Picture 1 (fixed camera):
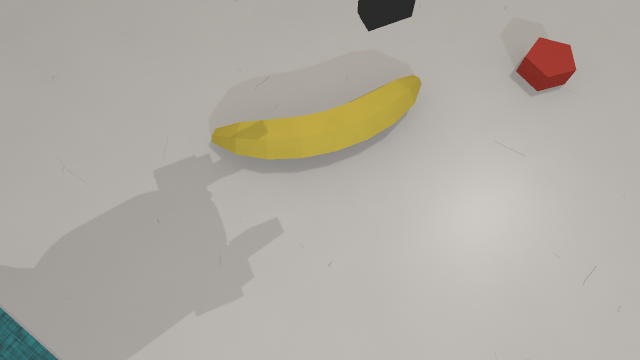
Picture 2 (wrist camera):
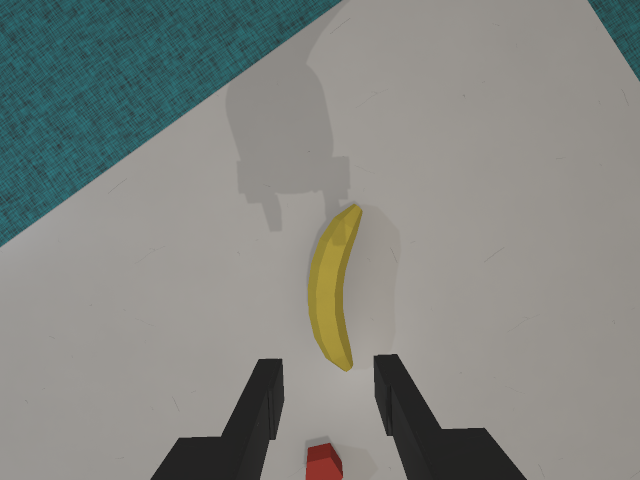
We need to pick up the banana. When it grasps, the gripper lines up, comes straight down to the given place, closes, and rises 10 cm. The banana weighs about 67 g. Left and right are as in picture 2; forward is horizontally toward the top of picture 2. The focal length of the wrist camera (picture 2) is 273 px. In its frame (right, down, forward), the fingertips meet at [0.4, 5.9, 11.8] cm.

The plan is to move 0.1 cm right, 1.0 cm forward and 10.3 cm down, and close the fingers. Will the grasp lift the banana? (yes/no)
no
